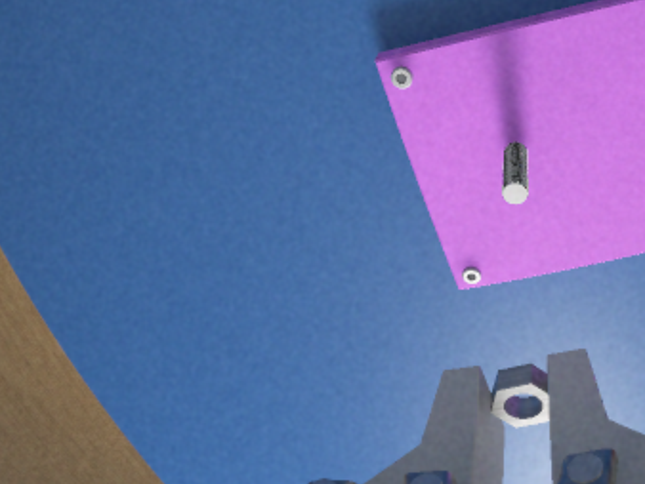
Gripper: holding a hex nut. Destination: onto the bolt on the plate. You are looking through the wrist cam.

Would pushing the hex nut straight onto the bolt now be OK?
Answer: No. Tilt the hex nut's tail end 2.3° to the far side, pivoting on its leading end. Move the hex nut 1.7 mm left and 6.0 mm to the near side. Then slide it straight on.
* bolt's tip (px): (515,194)
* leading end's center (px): (523,384)
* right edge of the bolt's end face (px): (528,194)
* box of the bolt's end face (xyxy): [502, 183, 527, 204]
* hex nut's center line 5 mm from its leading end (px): (523,406)
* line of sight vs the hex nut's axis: 45.7°

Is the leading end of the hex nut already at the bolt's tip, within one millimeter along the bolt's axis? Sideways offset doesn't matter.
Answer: no
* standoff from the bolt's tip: 51.5 mm
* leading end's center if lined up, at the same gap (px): (512,360)
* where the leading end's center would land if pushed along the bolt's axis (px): (522,216)
